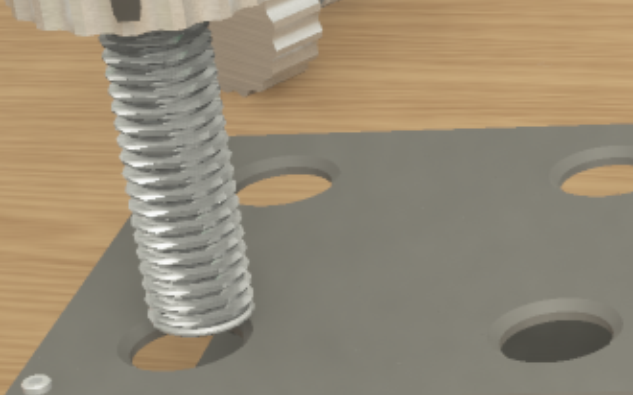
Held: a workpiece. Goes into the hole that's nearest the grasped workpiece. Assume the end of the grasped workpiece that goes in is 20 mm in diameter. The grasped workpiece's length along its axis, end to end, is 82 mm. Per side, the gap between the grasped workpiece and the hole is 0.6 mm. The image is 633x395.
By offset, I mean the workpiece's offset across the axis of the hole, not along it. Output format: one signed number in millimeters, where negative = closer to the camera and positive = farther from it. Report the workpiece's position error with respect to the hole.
3
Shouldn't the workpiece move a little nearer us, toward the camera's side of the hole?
Yes
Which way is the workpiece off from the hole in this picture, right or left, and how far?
Right, 4 mm
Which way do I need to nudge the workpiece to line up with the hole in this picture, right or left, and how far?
Left, 4 mm
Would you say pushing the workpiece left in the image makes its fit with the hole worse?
No
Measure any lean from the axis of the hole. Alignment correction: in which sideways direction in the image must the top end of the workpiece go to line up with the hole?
Left
